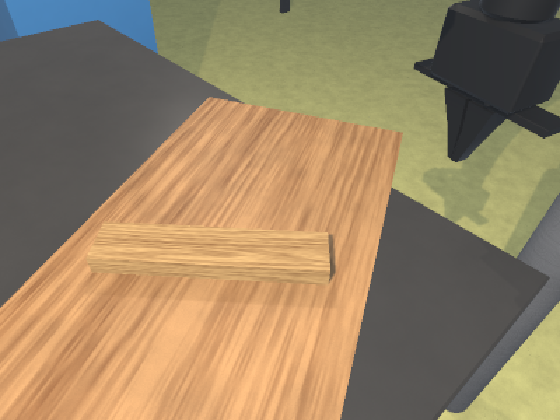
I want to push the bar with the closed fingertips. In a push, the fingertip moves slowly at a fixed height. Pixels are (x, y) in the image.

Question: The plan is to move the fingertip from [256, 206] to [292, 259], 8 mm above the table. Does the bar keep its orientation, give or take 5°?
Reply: No.
